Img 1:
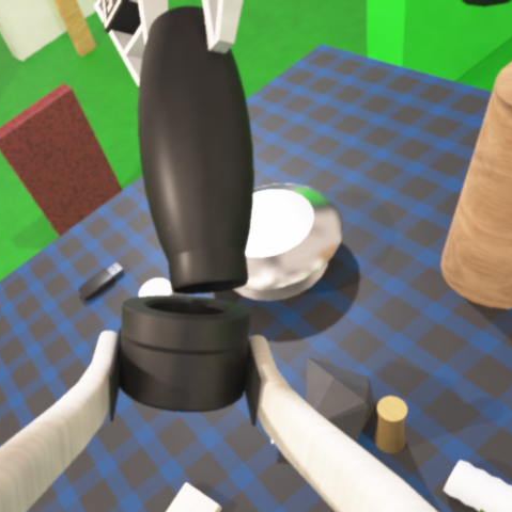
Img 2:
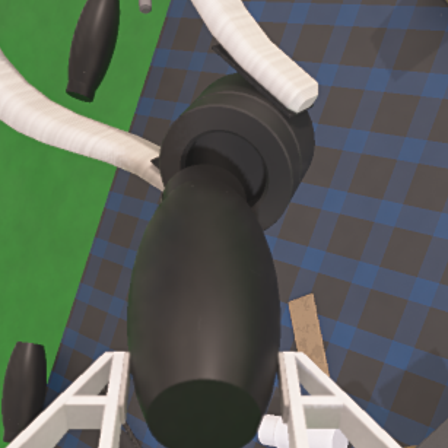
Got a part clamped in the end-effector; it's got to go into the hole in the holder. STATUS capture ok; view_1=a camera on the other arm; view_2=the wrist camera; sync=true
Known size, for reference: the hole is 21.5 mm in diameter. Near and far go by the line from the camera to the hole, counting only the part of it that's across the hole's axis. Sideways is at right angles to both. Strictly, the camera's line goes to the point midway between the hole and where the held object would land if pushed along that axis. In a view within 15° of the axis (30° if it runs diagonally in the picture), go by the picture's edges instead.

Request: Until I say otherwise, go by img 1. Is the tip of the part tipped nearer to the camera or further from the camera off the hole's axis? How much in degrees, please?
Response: Nearer, 18°

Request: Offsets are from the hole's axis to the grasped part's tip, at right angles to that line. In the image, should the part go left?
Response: Yes

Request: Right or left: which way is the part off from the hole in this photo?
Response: It's off to the right.

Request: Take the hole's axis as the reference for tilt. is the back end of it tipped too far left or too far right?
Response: left

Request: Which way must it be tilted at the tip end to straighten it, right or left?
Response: left
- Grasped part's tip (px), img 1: (209, 287)
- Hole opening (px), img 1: (186, 305)
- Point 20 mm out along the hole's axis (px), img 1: (191, 232)
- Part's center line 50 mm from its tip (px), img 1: (191, 113)
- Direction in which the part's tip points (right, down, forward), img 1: [0.09, 0.99, -0.10]
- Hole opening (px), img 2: (223, 175)
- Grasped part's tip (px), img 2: (203, 201)
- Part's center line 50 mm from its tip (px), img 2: (203, 328)
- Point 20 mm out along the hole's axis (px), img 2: (195, 213)
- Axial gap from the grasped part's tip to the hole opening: 5.5 mm
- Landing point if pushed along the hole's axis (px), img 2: (211, 191)
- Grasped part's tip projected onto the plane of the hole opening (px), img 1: (208, 307)
